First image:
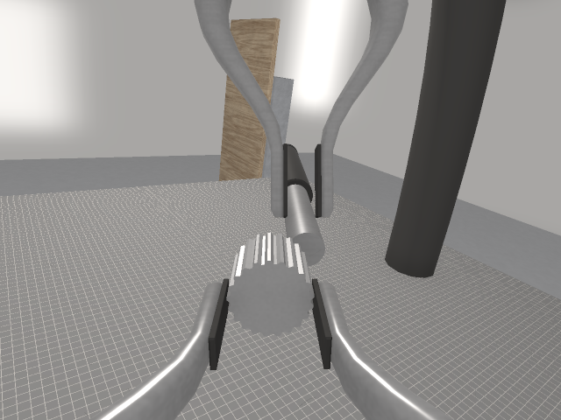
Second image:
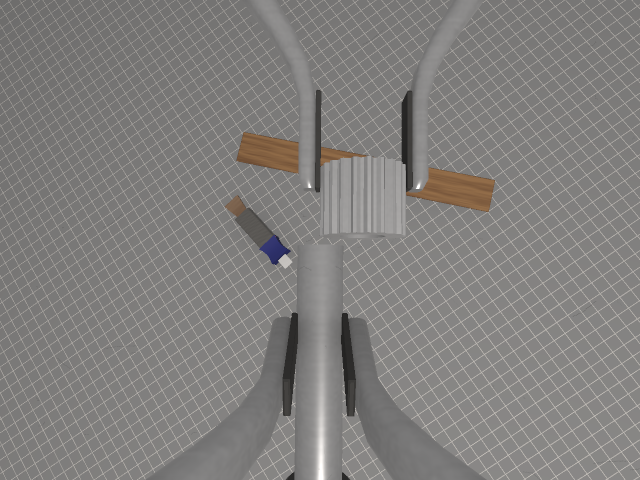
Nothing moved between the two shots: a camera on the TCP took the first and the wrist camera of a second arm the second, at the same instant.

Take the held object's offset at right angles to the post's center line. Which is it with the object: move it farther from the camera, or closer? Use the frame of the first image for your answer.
Move it closer to the camera, 2 mm.

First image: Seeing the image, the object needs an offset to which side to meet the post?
The right
